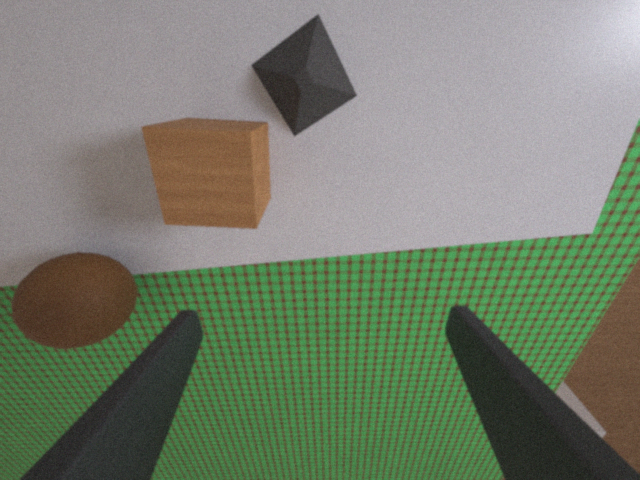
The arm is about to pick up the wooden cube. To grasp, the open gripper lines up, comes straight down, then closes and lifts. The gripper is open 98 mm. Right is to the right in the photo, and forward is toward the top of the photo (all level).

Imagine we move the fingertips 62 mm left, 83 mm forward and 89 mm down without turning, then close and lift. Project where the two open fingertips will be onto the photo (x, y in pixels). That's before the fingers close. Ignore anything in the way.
(115, 86) and (297, 83)

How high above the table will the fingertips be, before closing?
27 mm

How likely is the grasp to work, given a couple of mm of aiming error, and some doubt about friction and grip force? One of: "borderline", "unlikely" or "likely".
unlikely

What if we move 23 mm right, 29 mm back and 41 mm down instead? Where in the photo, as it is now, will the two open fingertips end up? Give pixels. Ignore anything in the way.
(277, 306) and (447, 304)

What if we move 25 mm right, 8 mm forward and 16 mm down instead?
(268, 280) and (493, 277)

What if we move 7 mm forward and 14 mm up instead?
(179, 337) and (469, 333)

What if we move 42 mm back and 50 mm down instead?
(244, 312) and (400, 310)
